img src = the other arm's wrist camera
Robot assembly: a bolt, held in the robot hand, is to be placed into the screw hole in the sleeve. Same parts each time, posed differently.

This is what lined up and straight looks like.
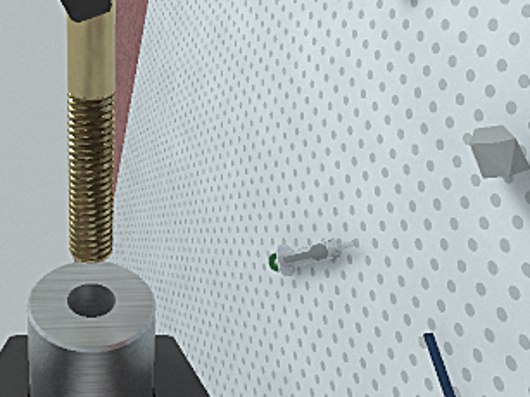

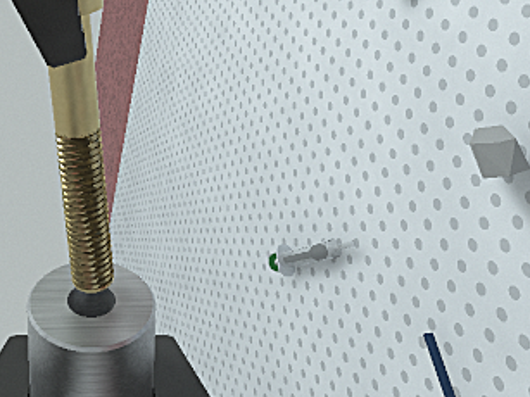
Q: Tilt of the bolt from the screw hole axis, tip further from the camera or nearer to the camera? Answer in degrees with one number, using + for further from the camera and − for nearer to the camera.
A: 0
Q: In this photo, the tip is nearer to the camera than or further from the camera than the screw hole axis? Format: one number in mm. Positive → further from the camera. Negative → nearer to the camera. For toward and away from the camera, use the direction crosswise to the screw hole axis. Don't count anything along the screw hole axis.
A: 1.2
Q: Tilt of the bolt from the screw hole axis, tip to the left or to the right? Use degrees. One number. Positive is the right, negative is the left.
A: 5
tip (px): (93, 279)
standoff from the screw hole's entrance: 2.5 mm

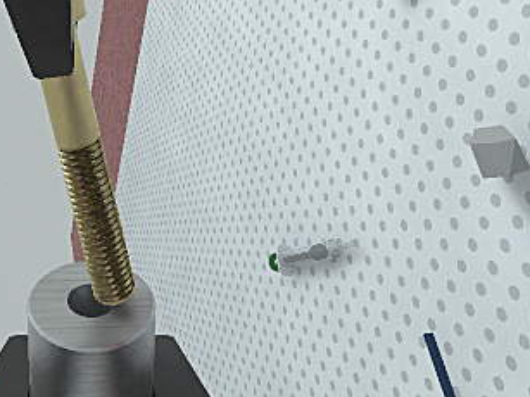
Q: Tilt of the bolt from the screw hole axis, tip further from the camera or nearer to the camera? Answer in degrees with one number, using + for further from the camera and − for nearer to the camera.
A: -2
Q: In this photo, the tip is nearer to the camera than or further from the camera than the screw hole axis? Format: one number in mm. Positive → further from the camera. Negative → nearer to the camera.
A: 0.1
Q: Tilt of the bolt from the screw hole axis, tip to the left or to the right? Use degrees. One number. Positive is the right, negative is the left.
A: 12
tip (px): (115, 291)
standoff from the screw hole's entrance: 1.4 mm

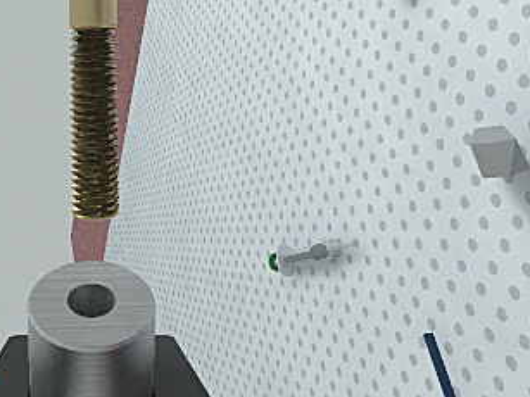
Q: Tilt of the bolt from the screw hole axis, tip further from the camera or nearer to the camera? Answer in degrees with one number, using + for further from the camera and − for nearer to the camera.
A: -15
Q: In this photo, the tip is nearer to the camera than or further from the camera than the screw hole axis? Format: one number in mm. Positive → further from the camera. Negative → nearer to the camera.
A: -4.4
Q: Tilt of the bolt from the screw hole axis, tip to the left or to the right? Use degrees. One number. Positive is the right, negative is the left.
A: 1
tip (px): (95, 213)
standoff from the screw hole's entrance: 16.5 mm

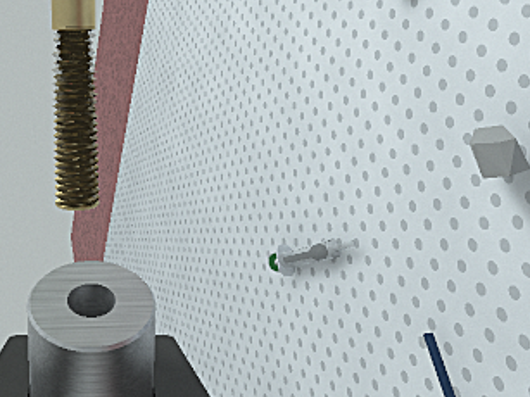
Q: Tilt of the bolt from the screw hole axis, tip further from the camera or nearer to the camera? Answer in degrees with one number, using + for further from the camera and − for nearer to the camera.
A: -17
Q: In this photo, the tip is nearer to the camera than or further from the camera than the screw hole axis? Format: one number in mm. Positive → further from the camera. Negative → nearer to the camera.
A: 0.1
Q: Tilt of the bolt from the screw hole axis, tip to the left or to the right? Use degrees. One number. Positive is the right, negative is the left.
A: 1
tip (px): (77, 204)
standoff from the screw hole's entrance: 14.9 mm
